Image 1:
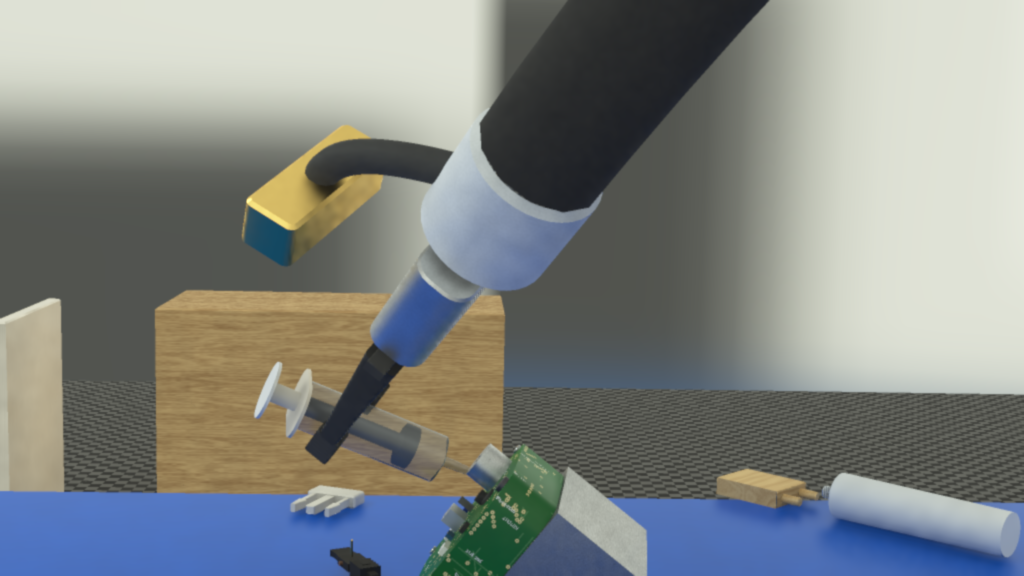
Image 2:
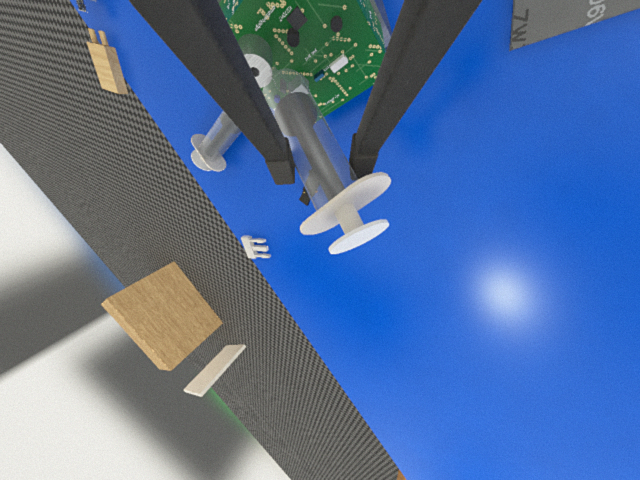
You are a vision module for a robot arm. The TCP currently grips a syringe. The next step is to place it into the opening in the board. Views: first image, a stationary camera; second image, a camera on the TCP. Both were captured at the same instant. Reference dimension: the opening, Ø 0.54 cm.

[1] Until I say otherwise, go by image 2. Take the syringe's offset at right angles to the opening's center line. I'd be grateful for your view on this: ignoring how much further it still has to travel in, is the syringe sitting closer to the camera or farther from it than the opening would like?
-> closer
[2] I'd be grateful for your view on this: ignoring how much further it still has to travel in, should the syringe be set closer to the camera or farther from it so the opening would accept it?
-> farther
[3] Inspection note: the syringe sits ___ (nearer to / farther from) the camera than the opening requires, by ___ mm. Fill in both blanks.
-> Nearer to, 4 mm
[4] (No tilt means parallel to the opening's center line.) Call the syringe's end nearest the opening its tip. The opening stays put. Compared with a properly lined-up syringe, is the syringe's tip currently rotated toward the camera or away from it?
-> The tip is rotated 7° away from the camera.
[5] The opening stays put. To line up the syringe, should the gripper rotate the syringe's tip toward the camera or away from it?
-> Rotate the tip 7° toward the camera.
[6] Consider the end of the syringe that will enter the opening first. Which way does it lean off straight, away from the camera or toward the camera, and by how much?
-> Away from the camera, 7°
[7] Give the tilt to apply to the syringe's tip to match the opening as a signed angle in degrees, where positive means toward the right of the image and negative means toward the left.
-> +20°
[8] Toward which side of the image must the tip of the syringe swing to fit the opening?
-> Right
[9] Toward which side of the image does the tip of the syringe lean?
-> Left
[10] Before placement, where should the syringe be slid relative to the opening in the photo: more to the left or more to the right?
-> It should be slid more to the left.
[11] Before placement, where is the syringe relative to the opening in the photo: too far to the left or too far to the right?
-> It's too far to the right.
